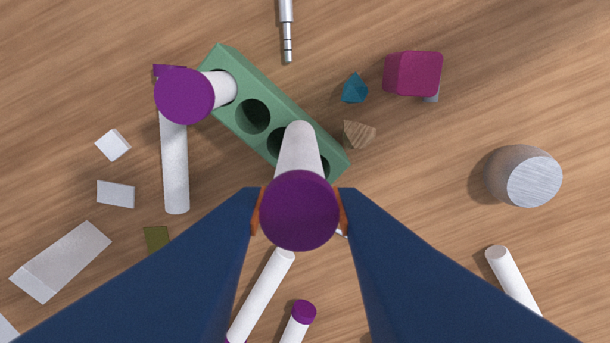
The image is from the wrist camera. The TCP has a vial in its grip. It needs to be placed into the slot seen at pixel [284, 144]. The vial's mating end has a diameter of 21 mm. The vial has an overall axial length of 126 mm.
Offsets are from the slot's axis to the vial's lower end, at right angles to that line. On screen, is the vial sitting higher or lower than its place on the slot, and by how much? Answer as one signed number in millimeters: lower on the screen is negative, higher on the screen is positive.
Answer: +6.6 mm

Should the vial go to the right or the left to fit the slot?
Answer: It should go to the left.
